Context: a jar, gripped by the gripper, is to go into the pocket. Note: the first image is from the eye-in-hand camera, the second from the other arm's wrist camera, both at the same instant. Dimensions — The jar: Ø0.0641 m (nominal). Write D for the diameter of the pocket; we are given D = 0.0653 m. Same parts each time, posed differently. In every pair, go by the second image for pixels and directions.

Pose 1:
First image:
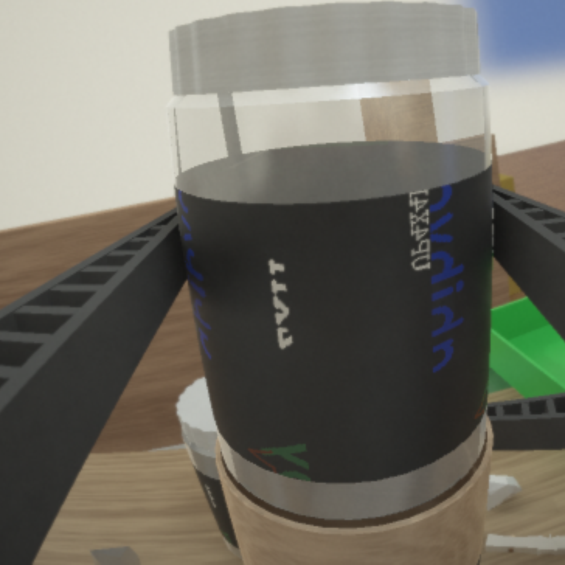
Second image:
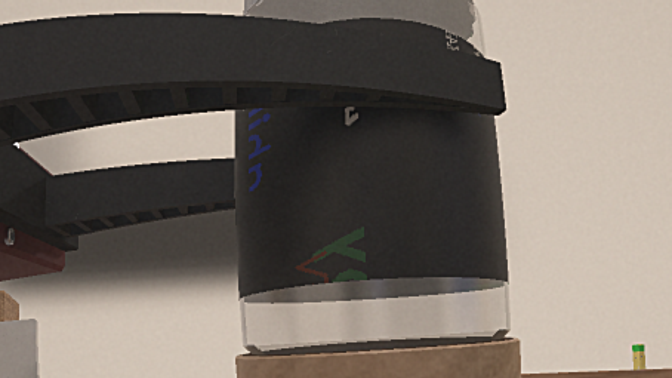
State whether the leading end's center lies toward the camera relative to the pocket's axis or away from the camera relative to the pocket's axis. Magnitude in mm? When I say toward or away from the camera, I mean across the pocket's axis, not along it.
0.0 mm
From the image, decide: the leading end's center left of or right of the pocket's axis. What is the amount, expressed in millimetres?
0.0 mm
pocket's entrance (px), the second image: (377, 344)
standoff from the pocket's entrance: 0.2 mm

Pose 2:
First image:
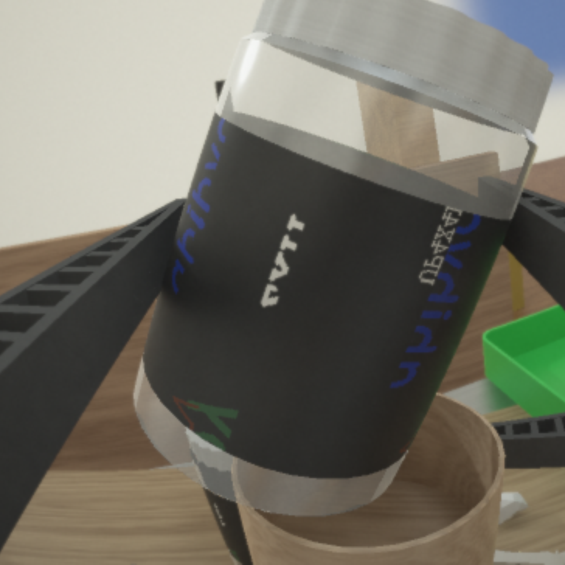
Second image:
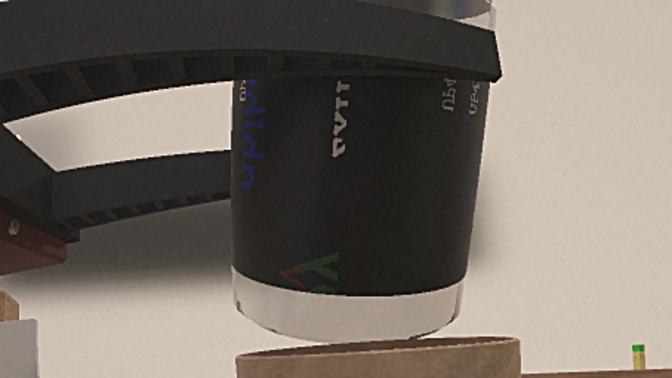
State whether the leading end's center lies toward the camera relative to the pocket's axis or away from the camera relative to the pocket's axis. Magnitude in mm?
22.4 mm away
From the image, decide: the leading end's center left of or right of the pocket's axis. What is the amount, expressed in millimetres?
7.1 mm left
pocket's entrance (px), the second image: (377, 344)
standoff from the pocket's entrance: 12.3 mm
